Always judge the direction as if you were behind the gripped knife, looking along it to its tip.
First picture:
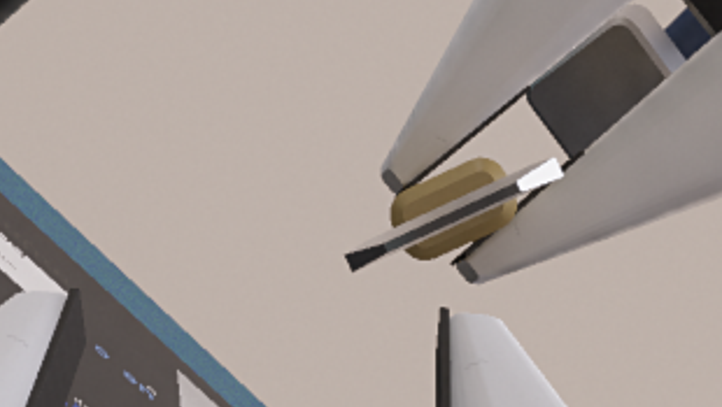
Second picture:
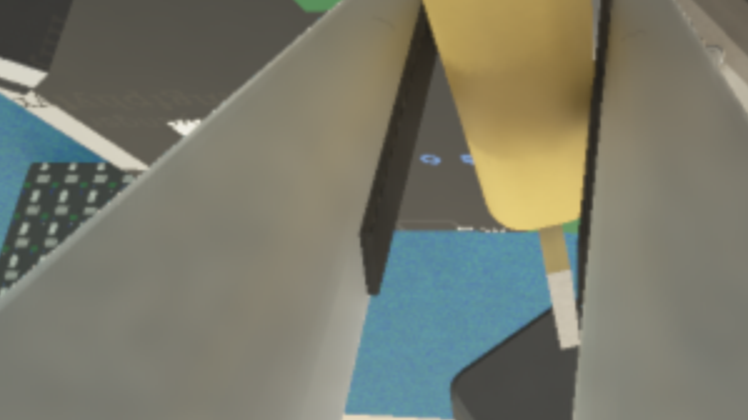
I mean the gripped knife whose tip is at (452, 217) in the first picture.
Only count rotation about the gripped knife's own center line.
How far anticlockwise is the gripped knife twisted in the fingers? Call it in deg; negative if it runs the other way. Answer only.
15
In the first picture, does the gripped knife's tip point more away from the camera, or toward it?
Toward
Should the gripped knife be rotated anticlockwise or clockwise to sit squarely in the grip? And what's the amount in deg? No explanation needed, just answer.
15° clockwise
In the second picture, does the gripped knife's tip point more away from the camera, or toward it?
Away
